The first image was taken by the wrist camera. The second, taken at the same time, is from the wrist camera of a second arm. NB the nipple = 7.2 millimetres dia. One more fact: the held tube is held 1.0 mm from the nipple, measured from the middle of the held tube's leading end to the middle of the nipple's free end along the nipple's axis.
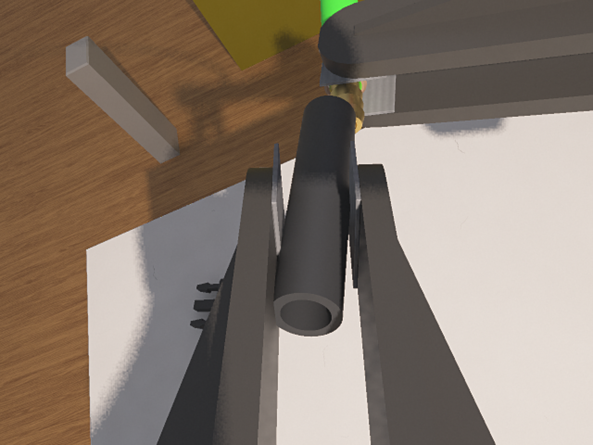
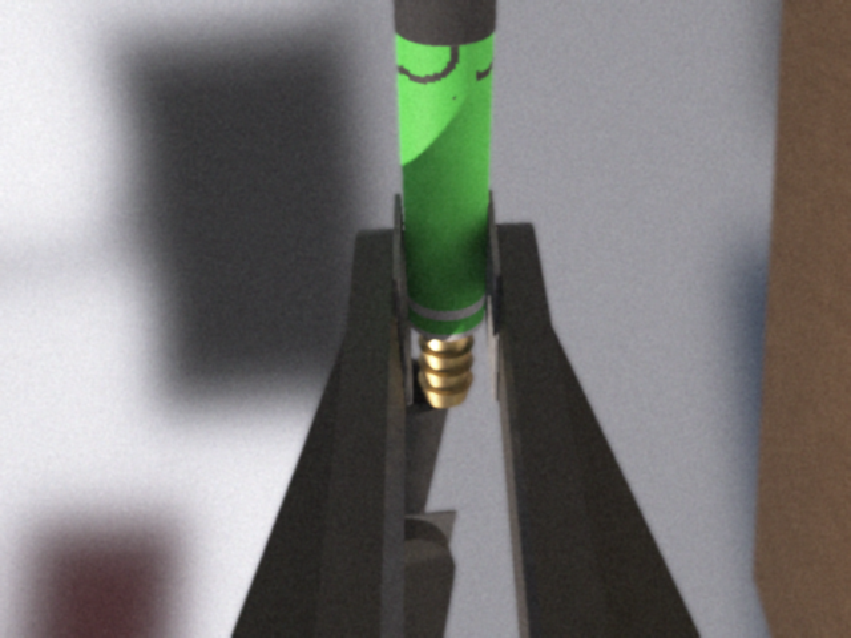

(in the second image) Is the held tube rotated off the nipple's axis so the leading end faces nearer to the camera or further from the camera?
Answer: nearer
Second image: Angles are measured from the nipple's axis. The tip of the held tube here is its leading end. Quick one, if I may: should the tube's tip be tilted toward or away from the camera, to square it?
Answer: Away
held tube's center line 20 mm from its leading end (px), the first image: [321, 182]
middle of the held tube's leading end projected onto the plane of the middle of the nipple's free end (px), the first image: [329, 113]
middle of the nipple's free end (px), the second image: [446, 393]
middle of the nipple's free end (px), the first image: [348, 125]
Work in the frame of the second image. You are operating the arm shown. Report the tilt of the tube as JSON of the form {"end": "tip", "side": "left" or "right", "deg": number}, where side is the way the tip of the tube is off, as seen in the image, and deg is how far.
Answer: {"end": "tip", "side": "right", "deg": 9}
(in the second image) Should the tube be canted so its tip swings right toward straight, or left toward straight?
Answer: Left
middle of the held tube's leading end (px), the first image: [329, 117]
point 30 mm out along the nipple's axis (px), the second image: [446, 537]
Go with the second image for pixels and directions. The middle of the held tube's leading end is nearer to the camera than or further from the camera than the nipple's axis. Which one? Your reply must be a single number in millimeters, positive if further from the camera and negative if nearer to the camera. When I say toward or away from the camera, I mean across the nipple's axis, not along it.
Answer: 3.0
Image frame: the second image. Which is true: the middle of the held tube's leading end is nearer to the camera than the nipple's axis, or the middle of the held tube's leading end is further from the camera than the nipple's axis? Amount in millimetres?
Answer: 3.0 mm further
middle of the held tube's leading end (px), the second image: [413, 384]
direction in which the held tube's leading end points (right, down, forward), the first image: [0.11, -0.71, 0.69]
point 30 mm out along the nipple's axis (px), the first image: [357, 243]
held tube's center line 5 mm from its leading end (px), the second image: [409, 408]
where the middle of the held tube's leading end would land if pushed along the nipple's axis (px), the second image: [413, 378]
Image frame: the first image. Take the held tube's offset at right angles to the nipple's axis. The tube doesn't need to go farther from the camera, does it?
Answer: Yes, it does.
